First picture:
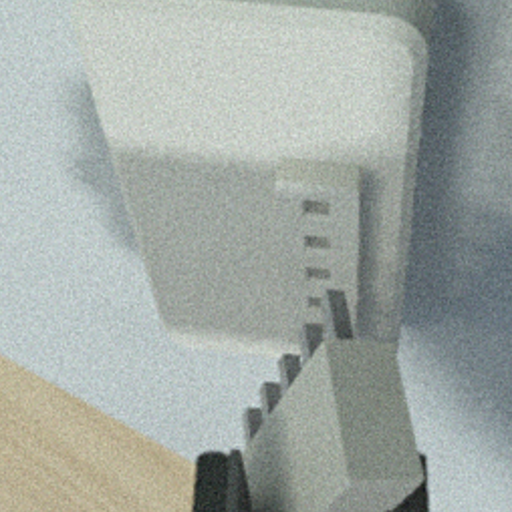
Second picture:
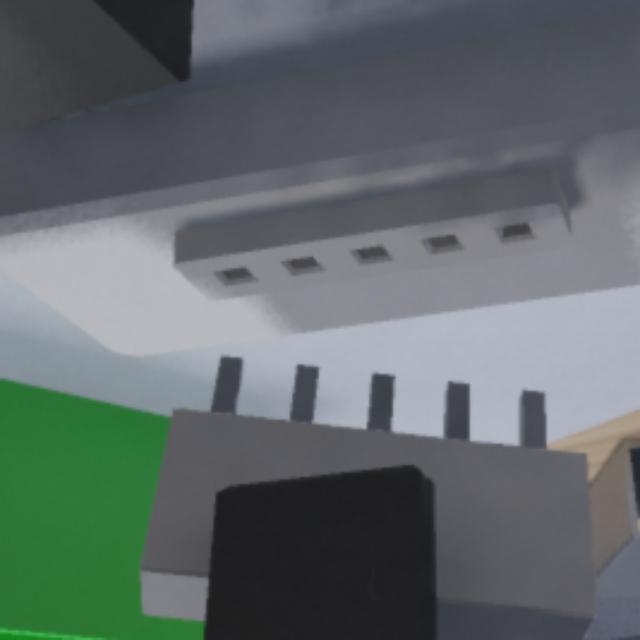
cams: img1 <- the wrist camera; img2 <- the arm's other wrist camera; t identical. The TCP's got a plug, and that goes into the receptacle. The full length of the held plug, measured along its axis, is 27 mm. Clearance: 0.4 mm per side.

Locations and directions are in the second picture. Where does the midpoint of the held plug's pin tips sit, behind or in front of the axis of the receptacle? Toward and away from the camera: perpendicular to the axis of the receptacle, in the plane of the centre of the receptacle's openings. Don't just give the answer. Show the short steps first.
The second picture: leading end at (382, 380), receptacle at (372, 255)
The first picture: leading end at (288, 358), receptacle at (319, 276)
Let g be the gap along the axis, d the offset away from the second picture's camera, and s the offset to the right in the second picture
s ≈ 0.7 mm
In the second picture it looks 13.3 mm out along the axis: 0.9 g + 0.43 d = 13.3
In the first picture it looks -2.2 mm across the axis (right is positive): -0.99 d - 0.17 s = -2.2
Solving: g = 13.8 mm, d = 2.1 mm
Answer: behind
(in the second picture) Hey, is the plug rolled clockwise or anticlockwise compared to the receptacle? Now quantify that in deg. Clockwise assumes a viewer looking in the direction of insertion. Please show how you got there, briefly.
Across its leading end, its midline runs from (220, 362) to (542, 398)
Matched to the receptacle, that would run from (231, 399) to (543, 360)
So it's rolled about 23° clockwise
Answer: 23 degrees clockwise
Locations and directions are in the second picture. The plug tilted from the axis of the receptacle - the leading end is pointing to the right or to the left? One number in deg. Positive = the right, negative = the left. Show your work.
Leading end at (382, 380)
10 mm back along its center line: (376, 461)
If it were straight, that would be at (385, 473)
The difference has a component of 8.5 px to the left
At about 9.87 px/mm, that's 8.5 / 9.87 = 0.9 mm
Its back end leans asin(0.9 / 10) = 5° that way, so its leading end points to the right
Answer: 5
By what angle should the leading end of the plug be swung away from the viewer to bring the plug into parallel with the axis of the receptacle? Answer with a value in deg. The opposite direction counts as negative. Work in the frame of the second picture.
-16
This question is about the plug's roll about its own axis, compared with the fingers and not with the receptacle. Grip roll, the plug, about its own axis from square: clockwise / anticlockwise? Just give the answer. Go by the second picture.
clockwise
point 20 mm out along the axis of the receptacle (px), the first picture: (297, 401)
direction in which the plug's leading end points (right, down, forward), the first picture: [-0.16, -0.80, 0.58]
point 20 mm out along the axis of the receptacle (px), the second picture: (377, 432)
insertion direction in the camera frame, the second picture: [-0.03, -0.88, 0.47]
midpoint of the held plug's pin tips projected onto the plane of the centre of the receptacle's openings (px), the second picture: (379, 263)
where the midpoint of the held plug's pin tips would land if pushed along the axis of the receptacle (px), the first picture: (304, 274)
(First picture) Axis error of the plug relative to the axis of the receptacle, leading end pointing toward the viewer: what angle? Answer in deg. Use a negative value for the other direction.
-2
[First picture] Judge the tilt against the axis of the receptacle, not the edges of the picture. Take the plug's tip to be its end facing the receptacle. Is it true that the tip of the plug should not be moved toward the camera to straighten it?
No
